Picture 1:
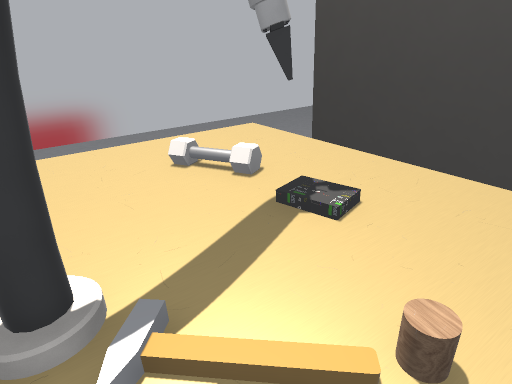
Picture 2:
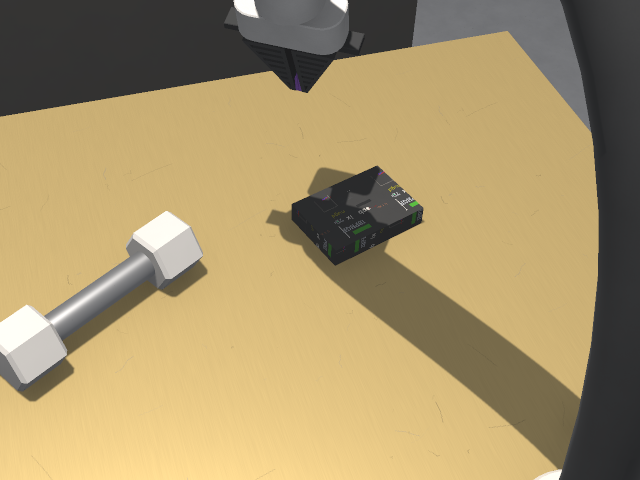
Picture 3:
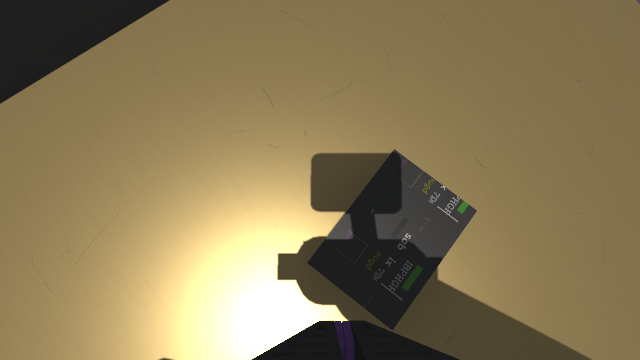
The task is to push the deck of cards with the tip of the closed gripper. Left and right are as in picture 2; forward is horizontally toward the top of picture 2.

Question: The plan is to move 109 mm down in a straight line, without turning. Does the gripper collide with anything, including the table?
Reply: No
